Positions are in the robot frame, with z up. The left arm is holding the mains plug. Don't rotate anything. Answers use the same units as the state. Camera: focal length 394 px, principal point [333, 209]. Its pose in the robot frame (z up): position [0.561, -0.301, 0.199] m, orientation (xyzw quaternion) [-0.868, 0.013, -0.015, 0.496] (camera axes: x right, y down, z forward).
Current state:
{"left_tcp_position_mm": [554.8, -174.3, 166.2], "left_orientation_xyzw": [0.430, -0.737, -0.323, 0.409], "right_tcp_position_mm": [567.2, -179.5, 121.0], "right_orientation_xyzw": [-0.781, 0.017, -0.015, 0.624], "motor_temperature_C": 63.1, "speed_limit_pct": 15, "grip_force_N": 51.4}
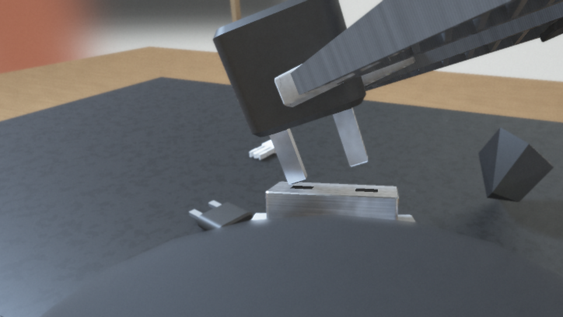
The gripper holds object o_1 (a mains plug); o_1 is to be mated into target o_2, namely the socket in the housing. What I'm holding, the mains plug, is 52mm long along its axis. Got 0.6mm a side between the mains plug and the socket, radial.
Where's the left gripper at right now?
[554.8, -174.3, 166.2]

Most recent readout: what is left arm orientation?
[0.430, -0.737, -0.323, 0.409]
